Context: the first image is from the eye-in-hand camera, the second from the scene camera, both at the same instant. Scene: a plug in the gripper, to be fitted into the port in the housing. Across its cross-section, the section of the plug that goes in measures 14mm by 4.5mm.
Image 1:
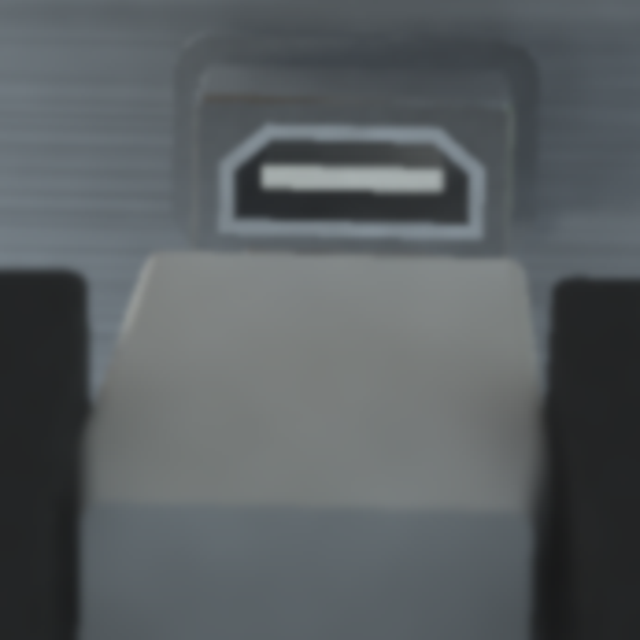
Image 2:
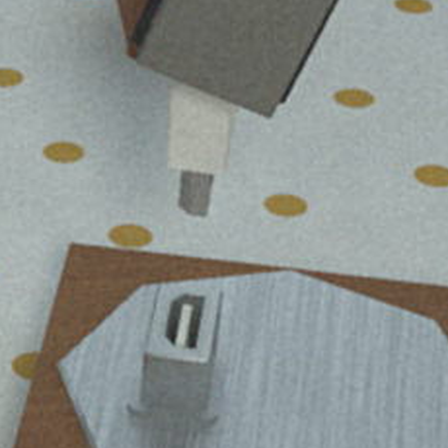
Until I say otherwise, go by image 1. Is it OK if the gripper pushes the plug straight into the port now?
Yes. It's lined up and straight, so slide it straight in.
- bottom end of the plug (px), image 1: (339, 289)
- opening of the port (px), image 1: (352, 181)
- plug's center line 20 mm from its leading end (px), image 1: (327, 406)
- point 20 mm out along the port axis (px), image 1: (343, 266)
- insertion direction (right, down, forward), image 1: [-0.01, -0.14, 0.99]
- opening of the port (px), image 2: (184, 320)
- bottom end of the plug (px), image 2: (196, 192)
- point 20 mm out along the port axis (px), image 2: (193, 214)
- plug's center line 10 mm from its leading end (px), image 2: (201, 136)
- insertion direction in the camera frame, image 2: [0.02, 0.83, 0.56]
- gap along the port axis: 24.2 mm
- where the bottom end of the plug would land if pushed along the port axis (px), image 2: (185, 321)
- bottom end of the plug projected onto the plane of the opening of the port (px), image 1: (350, 184)
